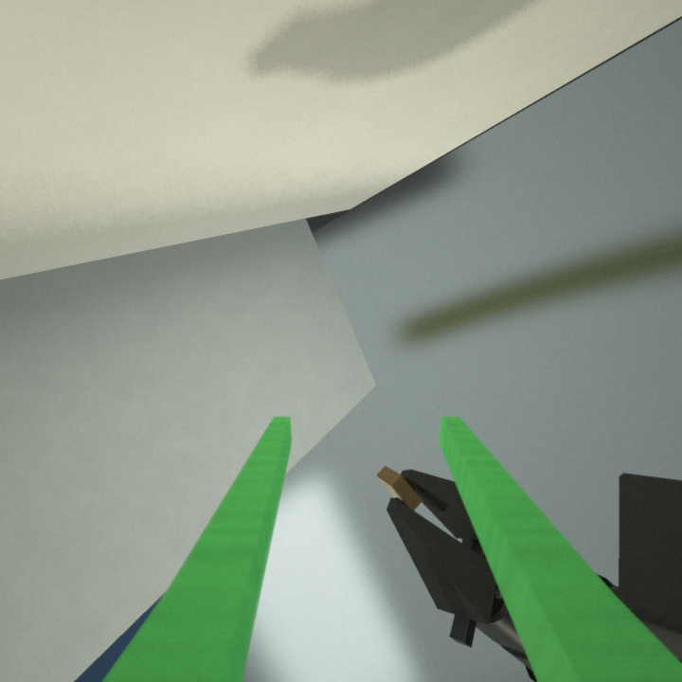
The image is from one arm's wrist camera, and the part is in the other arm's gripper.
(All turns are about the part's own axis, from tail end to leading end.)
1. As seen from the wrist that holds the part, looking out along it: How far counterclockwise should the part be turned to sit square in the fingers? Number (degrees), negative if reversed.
-22
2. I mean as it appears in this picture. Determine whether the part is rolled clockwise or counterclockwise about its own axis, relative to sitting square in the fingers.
clockwise
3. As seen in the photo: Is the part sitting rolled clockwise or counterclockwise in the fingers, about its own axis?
clockwise
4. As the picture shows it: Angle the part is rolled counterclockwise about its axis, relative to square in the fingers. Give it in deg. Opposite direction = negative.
-22
